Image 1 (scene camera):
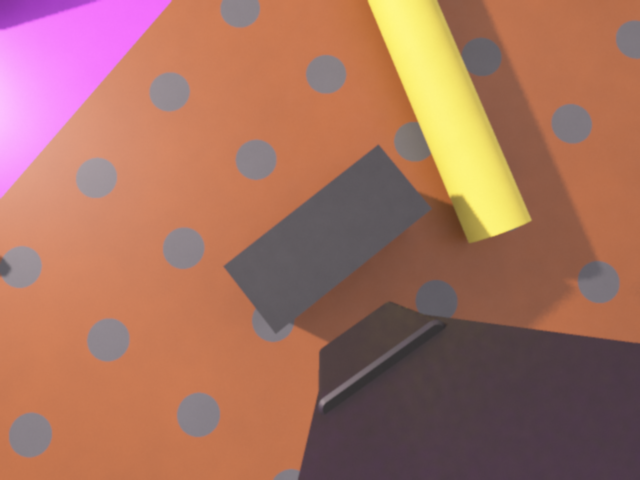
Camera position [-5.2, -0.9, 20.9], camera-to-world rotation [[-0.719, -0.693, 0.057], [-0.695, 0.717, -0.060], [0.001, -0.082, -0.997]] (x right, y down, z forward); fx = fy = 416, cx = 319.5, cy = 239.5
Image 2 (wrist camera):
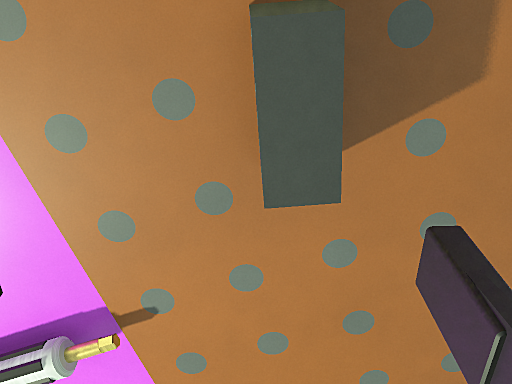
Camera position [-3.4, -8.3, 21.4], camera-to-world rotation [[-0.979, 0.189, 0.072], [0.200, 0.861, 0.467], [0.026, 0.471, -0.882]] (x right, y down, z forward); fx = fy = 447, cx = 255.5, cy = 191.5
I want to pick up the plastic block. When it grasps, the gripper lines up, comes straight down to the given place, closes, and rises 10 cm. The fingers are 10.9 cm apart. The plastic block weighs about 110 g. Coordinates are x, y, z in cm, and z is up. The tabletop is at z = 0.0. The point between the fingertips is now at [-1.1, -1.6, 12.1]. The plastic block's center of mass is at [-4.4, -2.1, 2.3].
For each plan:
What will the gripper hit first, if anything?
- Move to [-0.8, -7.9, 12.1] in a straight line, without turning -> Nothing
